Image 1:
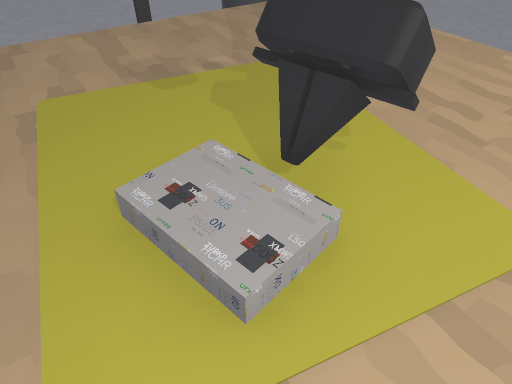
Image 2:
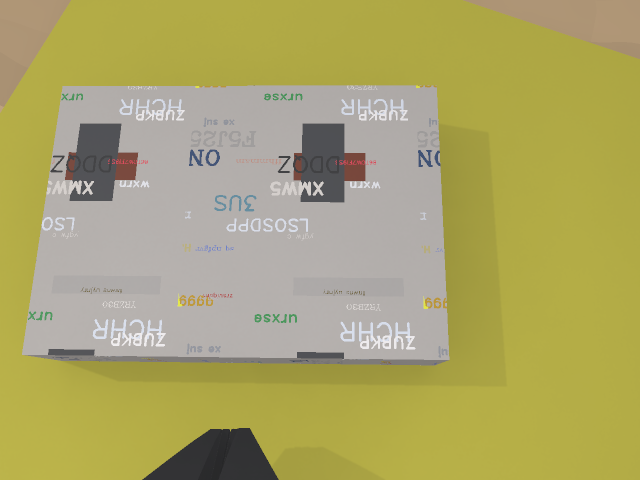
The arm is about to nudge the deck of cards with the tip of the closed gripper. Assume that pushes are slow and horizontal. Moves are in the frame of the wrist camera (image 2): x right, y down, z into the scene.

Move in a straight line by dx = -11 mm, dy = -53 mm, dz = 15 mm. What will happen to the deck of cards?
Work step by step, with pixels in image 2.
The push goes from (232, 441) to (196, 206).
In image 2, it goes mostly up.
The center of mass is at (247, 224). Projected to the push's height, it's at (243, 217).
The push's line passes left of the center of mass.
Pushing up, left of the center of mass, turns it clockwise.
Answer: It slides, and turns clockwise by about 15° (seen from above).

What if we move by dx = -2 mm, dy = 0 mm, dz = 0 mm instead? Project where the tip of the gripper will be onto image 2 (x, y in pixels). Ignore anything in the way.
(225, 441)
